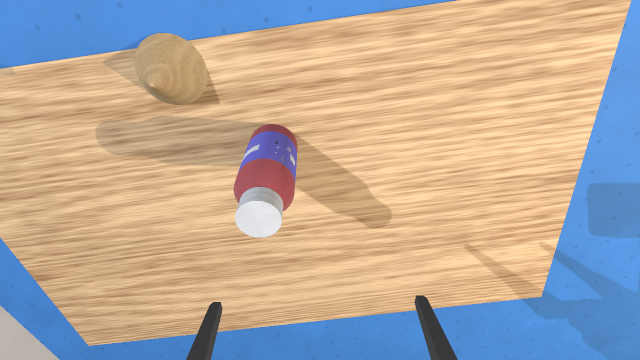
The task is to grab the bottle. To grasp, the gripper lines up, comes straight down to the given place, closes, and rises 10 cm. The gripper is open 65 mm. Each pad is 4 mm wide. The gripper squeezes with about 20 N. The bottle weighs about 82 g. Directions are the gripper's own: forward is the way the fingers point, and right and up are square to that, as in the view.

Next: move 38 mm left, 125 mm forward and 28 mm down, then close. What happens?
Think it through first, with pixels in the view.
Open fingertips: (213, 182) and (308, 180)
Their height above the table: 65 mm
Way in: clear.
The fingers overlap it by 37 mm from their tips.
Width at the pads: 40 mm
Once gripped, the pads press on it about 10° from head-on.
Weight: about 82 g
Center of mass: (268, 172), 5 mm horizontally from the middle of where it's gripped
The pads can hold that.
Answer: It's held firmly, and lifts cleanly.

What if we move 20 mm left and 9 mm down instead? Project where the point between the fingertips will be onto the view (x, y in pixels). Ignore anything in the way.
(260, 320)

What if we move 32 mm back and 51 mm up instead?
(317, 257)

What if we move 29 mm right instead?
(403, 299)

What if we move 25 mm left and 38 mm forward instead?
(258, 231)

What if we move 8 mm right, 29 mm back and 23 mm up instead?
(354, 340)

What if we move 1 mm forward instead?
(318, 298)

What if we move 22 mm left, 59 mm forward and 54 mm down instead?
(279, 281)

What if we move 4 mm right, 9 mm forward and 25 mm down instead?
(328, 325)
